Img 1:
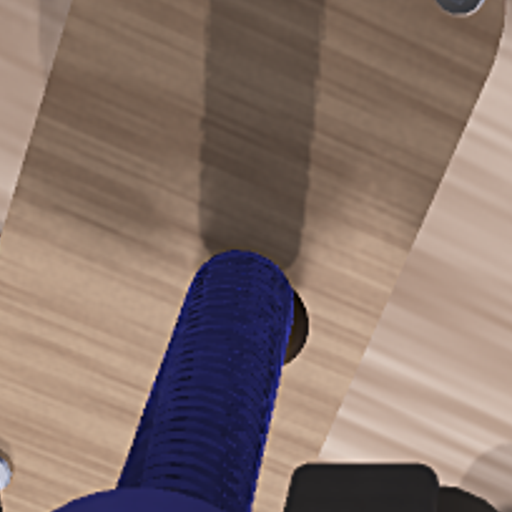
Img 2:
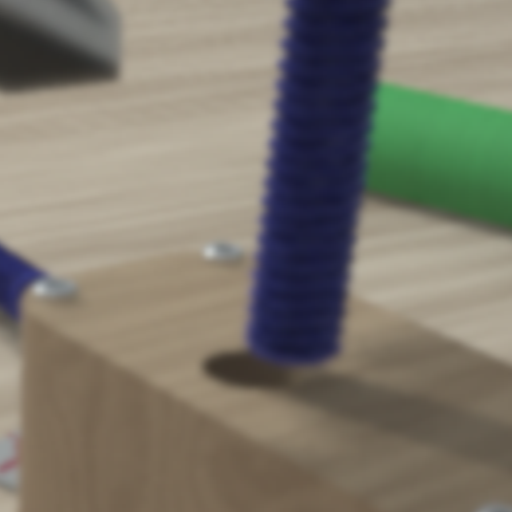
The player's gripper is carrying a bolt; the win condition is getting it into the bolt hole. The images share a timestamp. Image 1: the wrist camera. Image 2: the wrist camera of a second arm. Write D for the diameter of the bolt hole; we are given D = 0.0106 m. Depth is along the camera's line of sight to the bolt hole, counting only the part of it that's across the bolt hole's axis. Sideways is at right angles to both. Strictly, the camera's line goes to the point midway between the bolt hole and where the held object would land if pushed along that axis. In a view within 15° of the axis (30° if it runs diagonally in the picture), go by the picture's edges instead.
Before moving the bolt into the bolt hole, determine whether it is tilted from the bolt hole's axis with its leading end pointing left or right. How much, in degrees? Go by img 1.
left, 1°
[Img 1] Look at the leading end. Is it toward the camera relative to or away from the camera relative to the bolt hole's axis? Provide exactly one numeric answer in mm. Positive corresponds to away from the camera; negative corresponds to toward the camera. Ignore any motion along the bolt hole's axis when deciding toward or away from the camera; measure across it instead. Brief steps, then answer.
Img 1: leading end at [242, 298], bolt hole at [254, 321]
Img 2: leading end at [292, 345], bolt hole at [252, 369]
Let g be the gap along the axis, d the offset away from img 1's camera, and s the offset to the right in img 1
s ≈ -1.7 mm
In img 1 it looks -1.6 mm out along the axis: 0.44 g + 0.9 d + 0.01 s = -1.6
In img 2 it looks 2.7 mm out along the axis: 0.92 g + 0.27 d - 0.28 s = 2.7
Solving: g = 3.4 mm, d = -3.4 mm
Answer: -3.4
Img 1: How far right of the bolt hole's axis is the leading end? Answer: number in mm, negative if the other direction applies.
-1.7
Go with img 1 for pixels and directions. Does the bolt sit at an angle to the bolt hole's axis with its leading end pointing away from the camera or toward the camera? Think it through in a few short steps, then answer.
If it were straight, the bolt would be seen about 26° from end-on
It's seen about 22° from end-on
Its back end leans 26 - 22 = 4° toward the camera, so its leading end points away from the camera
Answer: away
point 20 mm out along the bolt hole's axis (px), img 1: [221, 418]
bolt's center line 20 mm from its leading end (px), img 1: [217, 387]
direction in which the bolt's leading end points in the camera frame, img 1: [-0.03, -0.52, 0.85]
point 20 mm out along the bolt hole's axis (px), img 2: [271, 176]
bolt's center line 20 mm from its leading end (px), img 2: [318, 152]
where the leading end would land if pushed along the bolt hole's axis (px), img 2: [289, 377]
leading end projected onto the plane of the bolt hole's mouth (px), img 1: [247, 284]
